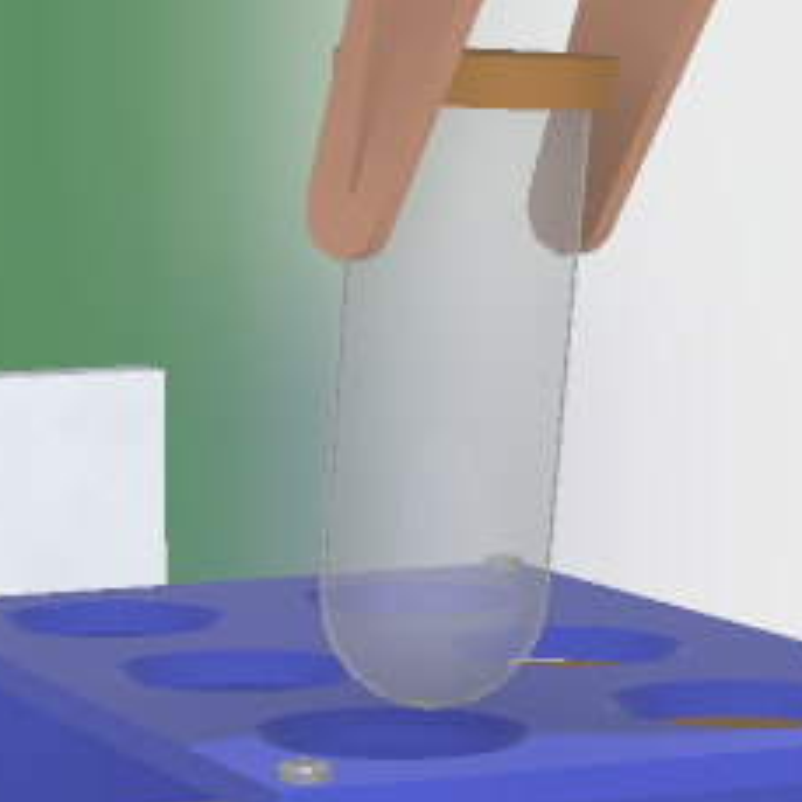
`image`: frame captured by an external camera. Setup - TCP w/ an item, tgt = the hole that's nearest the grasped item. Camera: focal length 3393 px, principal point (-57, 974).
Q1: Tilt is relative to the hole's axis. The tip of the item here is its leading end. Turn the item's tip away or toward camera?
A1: toward
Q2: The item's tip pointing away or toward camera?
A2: away
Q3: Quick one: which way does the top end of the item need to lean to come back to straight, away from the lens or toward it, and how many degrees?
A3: Away from the lens, 2°
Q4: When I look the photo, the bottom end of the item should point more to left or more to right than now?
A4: right
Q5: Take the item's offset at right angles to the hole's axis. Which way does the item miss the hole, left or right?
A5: right
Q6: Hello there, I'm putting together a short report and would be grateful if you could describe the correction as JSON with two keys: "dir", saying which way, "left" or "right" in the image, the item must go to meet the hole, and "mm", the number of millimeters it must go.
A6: {"dir": "left", "mm": 4.0}
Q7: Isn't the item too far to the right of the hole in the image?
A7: Yes
